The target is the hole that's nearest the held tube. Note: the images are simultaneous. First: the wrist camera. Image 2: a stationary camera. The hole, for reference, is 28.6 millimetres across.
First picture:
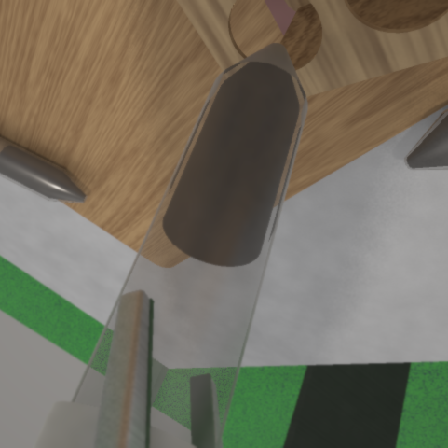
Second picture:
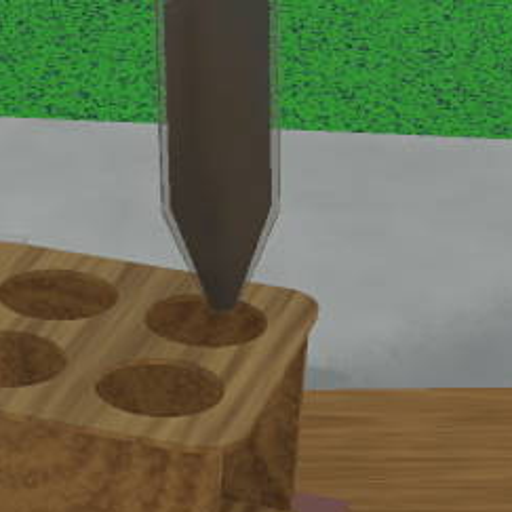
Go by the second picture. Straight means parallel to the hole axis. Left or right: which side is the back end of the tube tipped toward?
Left

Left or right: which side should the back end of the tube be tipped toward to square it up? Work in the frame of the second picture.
Right

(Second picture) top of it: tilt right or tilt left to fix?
right

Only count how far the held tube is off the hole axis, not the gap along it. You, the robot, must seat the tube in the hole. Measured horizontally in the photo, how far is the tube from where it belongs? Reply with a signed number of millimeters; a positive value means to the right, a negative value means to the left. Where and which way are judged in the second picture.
+3.8 mm

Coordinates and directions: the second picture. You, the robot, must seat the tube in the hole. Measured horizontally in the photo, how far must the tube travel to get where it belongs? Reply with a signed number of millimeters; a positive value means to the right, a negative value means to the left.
-3.8 mm

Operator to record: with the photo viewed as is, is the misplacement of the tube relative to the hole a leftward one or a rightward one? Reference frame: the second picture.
Rightward

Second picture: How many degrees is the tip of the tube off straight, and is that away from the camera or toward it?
3.1°, toward the camera

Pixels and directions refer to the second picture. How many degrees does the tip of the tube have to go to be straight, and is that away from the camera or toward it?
3.1°, away from the camera

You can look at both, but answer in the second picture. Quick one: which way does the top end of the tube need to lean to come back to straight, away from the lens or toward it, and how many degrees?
Toward the lens, 3.1°

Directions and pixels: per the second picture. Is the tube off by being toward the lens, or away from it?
Away from the lens, 5.4 mm.

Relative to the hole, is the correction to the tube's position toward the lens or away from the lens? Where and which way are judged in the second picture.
Toward the lens

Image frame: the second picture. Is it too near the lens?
No
